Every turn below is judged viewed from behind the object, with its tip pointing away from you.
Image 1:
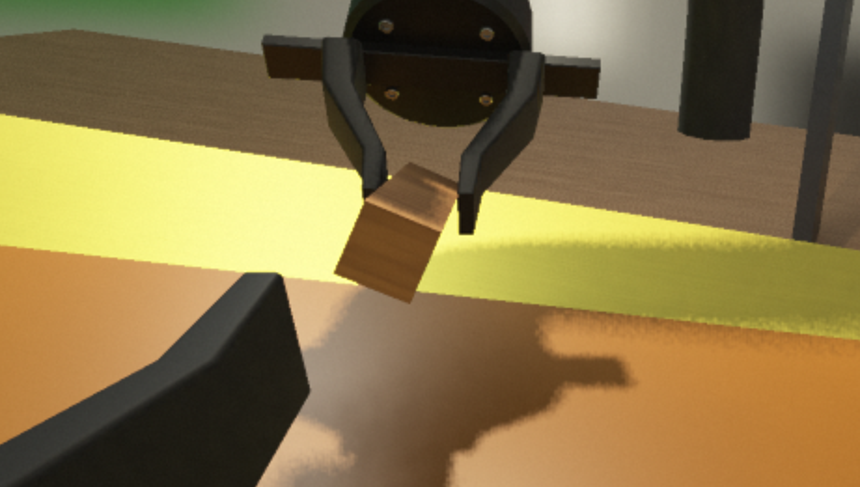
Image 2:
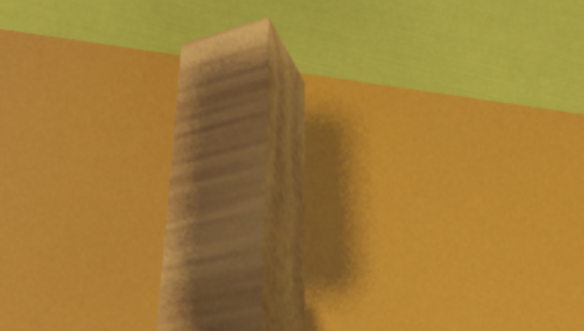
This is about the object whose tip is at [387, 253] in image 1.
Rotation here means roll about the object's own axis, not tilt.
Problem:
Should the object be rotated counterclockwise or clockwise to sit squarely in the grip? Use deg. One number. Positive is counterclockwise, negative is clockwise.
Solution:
-21.4
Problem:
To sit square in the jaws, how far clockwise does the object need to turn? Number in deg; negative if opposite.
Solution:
21.4
